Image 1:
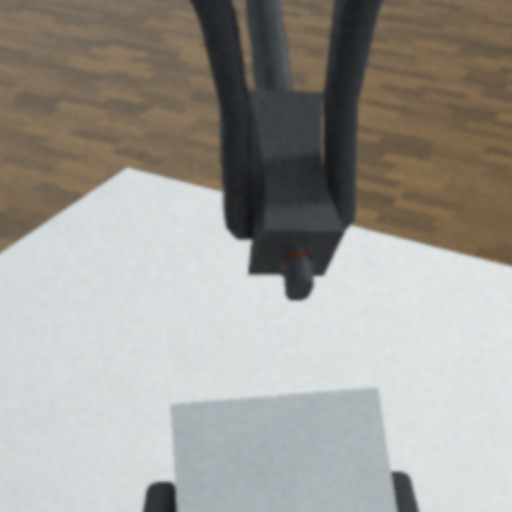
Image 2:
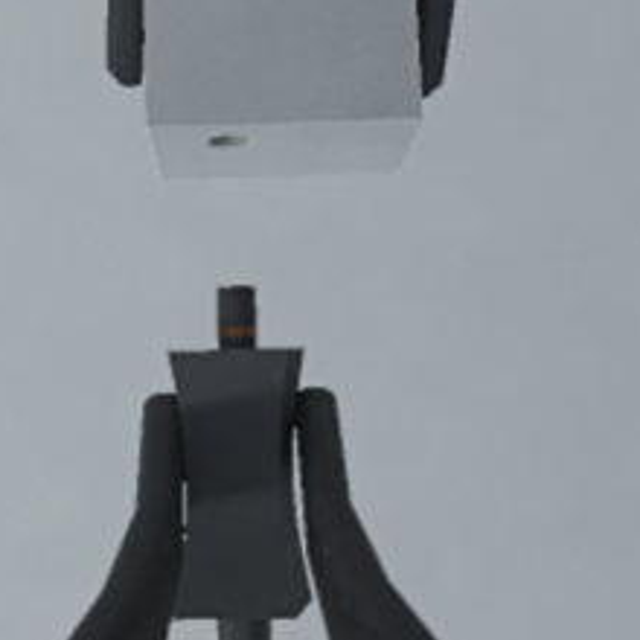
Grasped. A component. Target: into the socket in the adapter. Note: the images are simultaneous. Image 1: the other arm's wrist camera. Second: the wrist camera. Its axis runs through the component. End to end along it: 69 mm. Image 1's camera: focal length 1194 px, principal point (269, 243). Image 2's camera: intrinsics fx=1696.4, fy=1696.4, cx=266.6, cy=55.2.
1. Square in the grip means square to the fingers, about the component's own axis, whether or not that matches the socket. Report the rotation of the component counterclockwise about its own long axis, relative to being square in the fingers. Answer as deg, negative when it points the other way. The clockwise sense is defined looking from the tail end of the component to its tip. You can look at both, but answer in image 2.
10

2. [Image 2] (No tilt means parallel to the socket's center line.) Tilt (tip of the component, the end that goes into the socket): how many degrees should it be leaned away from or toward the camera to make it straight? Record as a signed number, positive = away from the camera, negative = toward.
4°

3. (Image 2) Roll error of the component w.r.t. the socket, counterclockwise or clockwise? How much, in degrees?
counterclockwise, 10°

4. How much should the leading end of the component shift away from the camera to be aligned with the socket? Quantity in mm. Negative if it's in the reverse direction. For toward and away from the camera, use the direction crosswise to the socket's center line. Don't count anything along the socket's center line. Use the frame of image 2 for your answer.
5

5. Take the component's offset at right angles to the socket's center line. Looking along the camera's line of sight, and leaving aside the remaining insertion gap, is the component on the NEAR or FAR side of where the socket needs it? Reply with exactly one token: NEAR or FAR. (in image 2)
NEAR
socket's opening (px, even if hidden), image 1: (311, 412)
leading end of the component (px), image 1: (300, 291)
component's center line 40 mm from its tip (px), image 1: (267, 40)
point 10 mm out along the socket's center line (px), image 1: (302, 336)
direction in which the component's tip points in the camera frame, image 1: [0.10, 0.85, -0.51]
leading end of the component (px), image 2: (236, 287)
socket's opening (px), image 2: (230, 142)
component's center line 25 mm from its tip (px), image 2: (244, 587)
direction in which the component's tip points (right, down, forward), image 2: [-0.03, -0.98, 0.18]
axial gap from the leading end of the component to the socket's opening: 14 mm
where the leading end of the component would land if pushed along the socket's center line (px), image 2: (231, 130)
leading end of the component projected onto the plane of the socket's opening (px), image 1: (313, 398)

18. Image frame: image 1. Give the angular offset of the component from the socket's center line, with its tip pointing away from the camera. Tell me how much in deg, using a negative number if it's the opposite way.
-4
